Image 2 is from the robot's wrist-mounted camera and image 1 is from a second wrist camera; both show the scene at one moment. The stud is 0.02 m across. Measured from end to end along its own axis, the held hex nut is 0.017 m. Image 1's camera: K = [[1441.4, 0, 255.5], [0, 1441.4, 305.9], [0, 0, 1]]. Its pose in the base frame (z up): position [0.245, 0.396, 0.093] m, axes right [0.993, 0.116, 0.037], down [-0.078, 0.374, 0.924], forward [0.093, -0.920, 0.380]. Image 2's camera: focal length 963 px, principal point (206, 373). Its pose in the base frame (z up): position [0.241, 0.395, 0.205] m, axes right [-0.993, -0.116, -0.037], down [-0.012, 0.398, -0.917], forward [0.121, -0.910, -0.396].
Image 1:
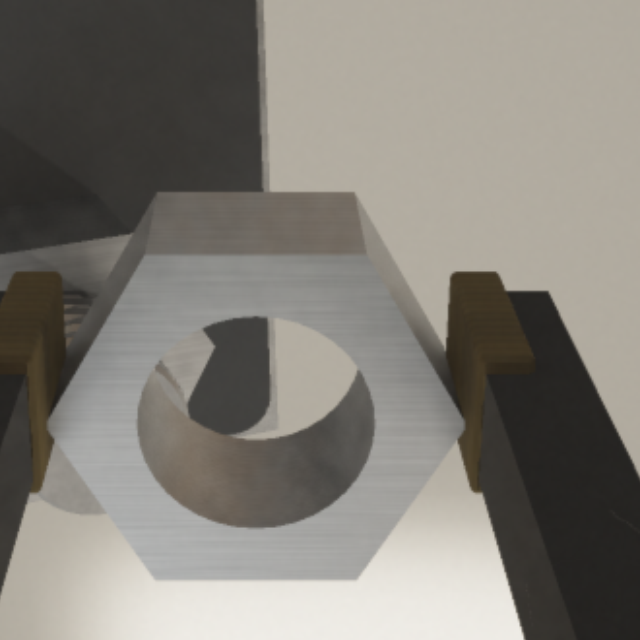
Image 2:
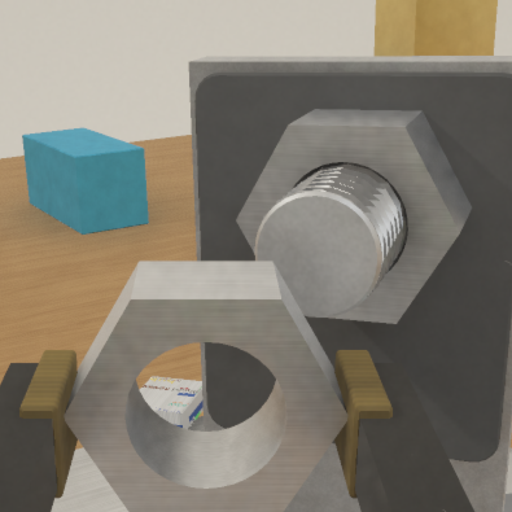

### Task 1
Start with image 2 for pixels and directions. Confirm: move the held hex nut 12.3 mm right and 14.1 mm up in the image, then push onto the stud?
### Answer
Not yet. Tilt the held hex nut's back end 20° left, pivoting on its leading end. Then make that move, and guide it straight on.
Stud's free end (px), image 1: (105, 437)
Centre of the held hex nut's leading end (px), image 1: (255, 345)
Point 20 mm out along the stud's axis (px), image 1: (160, 526)
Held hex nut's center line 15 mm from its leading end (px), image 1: (255, 415)
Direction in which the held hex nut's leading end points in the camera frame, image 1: [0.00, -0.39, 0.92]
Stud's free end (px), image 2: (315, 257)
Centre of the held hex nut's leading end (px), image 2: (206, 367)
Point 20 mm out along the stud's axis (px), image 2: (276, 300)
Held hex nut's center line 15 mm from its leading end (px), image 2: (206, 411)
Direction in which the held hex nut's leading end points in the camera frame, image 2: [0.00, -0.39, 0.92]
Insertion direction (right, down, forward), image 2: [0.35, -0.38, 0.85]
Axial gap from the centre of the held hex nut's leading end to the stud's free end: 13.2 mm
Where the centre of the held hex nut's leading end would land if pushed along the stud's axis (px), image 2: (235, 335)
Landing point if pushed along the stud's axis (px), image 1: (212, 300)
